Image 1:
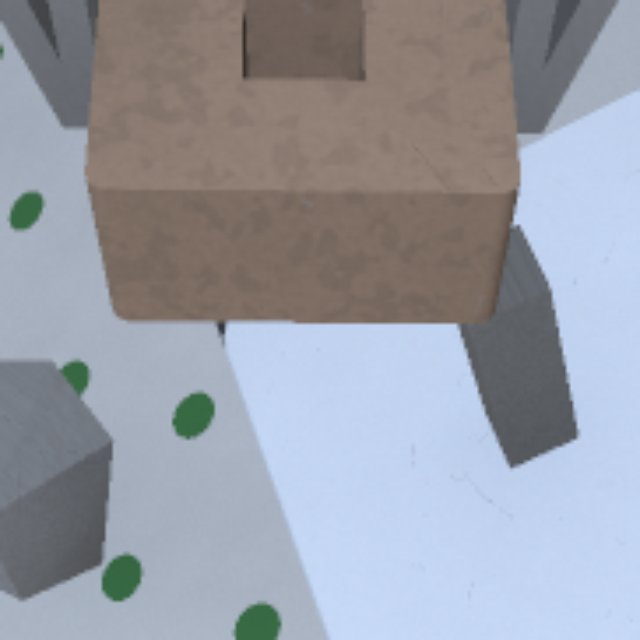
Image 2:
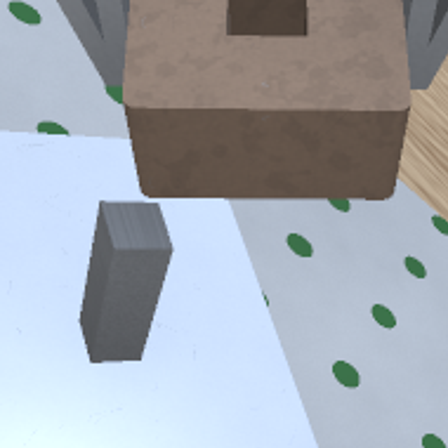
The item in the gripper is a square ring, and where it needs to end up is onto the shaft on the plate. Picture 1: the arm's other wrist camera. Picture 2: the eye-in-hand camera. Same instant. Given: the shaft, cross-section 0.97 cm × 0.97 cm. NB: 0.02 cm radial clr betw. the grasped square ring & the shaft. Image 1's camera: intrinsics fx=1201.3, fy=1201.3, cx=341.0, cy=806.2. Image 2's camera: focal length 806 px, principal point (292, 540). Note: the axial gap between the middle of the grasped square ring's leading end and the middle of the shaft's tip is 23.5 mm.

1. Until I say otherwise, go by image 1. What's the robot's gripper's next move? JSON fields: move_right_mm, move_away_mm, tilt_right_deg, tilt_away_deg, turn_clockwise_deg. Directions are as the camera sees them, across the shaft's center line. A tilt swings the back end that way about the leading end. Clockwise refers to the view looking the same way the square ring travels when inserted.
{"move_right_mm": 15.0, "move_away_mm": 0.9, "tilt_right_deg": -19, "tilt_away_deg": 0, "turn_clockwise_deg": -17}
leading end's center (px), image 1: (304, 181)
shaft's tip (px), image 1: (493, 275)
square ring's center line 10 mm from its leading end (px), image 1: (303, 85)
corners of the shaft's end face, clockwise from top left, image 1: (438, 264), (519, 224), (550, 288), (468, 328)
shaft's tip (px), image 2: (136, 224)
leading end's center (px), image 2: (267, 105)
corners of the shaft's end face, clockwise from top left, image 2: (99, 200), (158, 202), (173, 248), (114, 248)
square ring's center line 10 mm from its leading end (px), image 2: (267, 40)
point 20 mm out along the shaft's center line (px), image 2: (161, 118)
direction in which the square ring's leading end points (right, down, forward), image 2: [-0.03, 0.36, 0.93]
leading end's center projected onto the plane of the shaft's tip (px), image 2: (224, 227)
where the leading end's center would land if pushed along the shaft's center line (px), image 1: (369, 335)
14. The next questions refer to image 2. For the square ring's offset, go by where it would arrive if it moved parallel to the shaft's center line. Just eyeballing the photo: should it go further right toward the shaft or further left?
It should go further left.
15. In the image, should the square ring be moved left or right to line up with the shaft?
Left
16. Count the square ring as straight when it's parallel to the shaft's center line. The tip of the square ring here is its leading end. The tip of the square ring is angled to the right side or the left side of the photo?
It is angled to the right side.
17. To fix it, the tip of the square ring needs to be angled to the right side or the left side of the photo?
It needs to be angled to the left side.
